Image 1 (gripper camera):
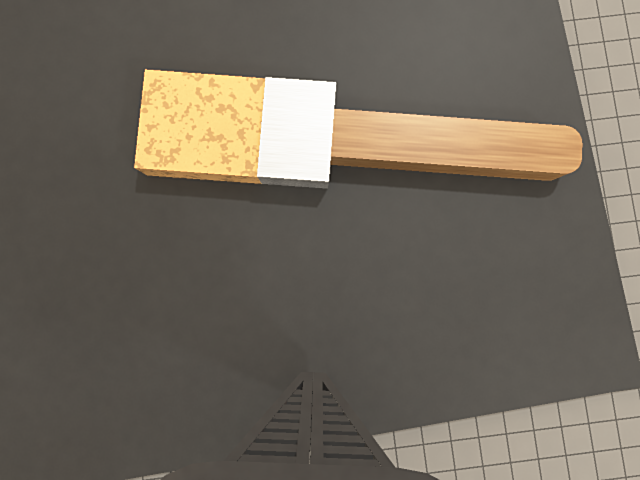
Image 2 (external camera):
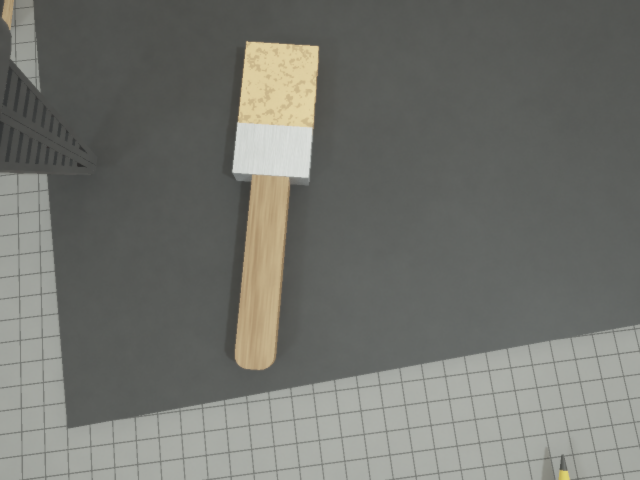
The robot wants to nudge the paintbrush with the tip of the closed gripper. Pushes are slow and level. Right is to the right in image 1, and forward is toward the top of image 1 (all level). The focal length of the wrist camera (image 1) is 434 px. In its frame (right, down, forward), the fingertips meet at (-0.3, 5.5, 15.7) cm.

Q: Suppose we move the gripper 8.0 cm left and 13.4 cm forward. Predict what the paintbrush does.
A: It slides, and turns clockwise by about 25° (seen from above).

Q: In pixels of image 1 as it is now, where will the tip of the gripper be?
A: (105, 35)

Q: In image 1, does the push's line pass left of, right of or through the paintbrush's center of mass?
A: Left of it

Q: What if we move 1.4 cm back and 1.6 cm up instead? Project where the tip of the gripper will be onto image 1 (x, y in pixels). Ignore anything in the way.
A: (311, 447)
